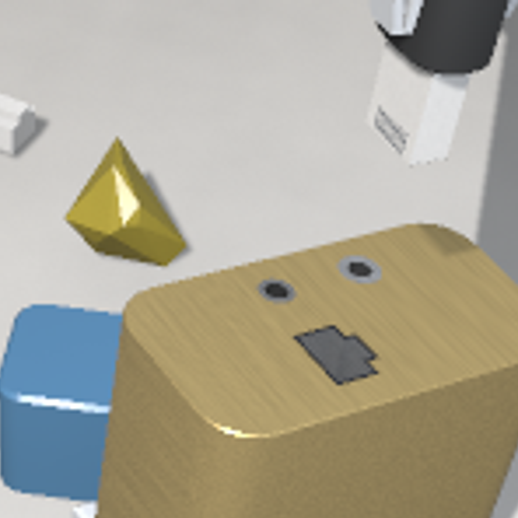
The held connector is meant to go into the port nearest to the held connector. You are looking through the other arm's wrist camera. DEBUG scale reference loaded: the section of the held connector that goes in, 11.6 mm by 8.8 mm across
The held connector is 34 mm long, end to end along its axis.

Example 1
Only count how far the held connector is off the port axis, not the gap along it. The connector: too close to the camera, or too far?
Too close

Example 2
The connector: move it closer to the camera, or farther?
Farther

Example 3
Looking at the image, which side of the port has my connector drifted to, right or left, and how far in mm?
Right, 2.0 mm

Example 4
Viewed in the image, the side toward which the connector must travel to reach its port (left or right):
Left

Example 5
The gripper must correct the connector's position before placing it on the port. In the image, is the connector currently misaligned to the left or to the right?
To the right
